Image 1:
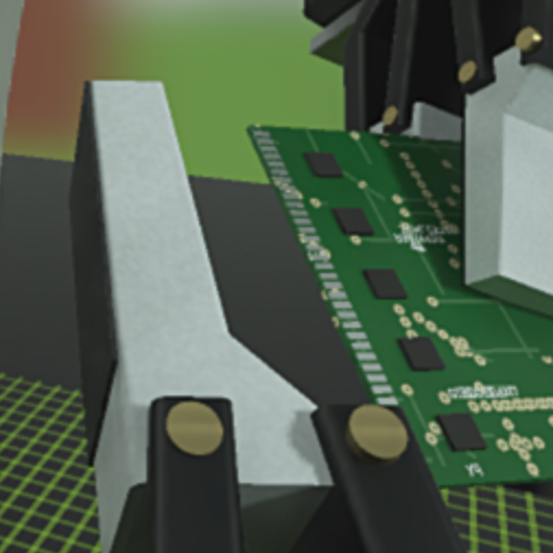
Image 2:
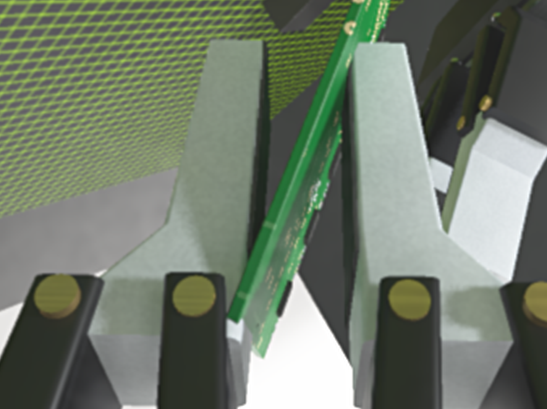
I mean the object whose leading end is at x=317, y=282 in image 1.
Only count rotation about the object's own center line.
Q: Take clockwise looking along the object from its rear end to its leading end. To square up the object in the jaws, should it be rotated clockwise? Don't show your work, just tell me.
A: no
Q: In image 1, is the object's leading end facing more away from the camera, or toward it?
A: toward
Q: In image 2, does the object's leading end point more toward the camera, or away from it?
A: away
